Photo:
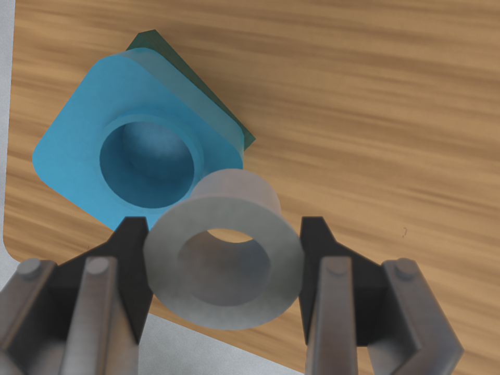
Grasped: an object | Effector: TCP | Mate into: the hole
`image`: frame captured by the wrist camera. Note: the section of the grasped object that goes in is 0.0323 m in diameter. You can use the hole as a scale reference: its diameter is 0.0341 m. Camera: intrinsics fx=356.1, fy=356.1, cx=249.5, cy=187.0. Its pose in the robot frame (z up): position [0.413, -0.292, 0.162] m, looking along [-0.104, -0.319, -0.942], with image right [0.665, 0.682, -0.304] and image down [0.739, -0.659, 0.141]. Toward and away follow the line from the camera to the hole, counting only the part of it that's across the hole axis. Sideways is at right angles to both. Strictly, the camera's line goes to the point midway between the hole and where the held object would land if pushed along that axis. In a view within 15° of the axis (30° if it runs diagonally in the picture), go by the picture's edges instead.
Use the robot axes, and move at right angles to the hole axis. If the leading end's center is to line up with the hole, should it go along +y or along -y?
-y
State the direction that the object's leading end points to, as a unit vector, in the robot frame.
[-0.37, 0.02, -0.93]
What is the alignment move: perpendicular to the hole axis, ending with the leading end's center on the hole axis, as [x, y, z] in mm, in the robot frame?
[-28.4, -13.0, 13.0]
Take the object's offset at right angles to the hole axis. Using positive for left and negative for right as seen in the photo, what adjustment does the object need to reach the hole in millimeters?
+34 mm
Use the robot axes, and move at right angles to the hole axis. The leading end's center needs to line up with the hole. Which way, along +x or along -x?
-x
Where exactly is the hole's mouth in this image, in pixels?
[147, 167]
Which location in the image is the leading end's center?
[234, 211]
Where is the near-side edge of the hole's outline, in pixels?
[159, 124]
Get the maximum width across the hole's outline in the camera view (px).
98 px
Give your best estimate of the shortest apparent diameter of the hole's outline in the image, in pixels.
84 px
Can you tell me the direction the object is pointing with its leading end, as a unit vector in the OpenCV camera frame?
[0.05, -0.42, 0.91]
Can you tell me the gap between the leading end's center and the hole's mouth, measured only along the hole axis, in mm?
12 mm
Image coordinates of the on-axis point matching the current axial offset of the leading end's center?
[138, 180]
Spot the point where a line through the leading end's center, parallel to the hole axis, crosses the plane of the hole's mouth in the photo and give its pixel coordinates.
[235, 196]
